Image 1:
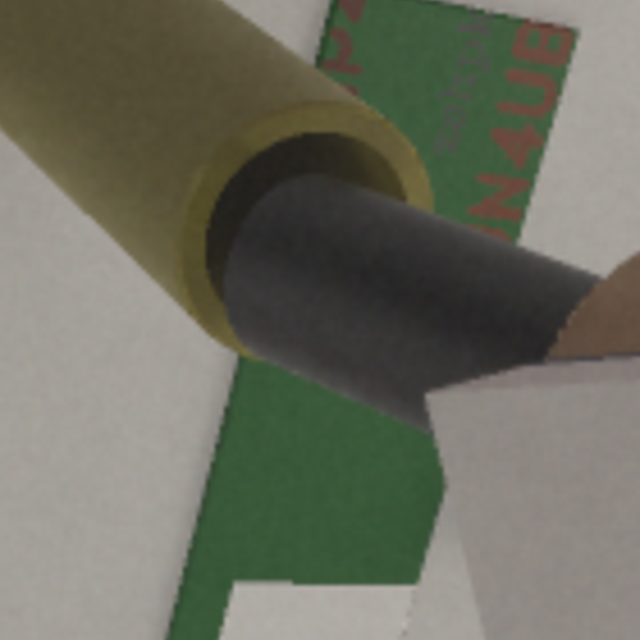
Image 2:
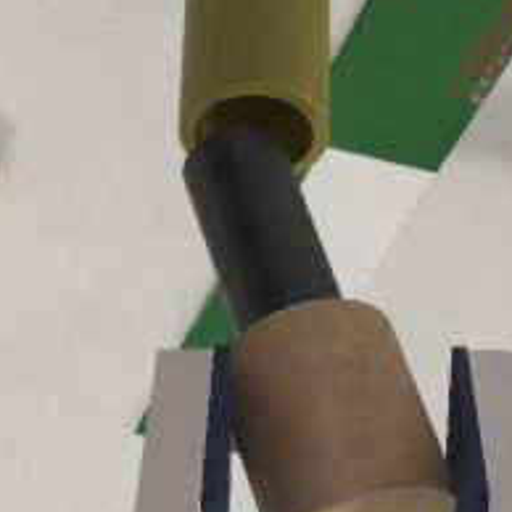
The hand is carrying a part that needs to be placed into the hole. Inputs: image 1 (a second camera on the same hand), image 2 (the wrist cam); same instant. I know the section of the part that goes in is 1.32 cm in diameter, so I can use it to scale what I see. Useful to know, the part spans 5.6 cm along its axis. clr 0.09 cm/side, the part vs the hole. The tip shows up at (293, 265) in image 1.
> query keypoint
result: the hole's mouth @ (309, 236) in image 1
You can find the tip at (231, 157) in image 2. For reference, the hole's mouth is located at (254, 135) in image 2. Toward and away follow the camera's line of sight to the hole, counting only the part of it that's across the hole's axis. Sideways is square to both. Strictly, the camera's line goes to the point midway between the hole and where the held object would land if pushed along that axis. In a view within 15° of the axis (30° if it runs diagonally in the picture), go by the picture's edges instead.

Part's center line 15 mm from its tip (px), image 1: (452, 331)
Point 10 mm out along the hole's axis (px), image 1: (373, 290)
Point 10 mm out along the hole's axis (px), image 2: (252, 198)
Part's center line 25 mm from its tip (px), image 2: (289, 314)
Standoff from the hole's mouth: 3.4 mm
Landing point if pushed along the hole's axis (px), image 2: (232, 136)
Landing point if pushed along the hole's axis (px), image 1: (272, 247)
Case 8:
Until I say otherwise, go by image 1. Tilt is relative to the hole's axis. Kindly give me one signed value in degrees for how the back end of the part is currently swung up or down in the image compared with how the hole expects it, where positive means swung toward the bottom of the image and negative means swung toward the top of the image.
-13.4°
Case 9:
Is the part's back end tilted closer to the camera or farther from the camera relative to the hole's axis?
Farther
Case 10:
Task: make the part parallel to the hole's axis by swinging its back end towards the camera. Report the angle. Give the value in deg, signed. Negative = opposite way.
10.8
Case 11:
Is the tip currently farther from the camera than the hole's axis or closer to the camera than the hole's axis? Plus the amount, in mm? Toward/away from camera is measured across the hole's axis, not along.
1.6 mm closer
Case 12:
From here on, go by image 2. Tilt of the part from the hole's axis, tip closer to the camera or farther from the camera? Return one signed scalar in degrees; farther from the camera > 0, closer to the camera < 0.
1.4
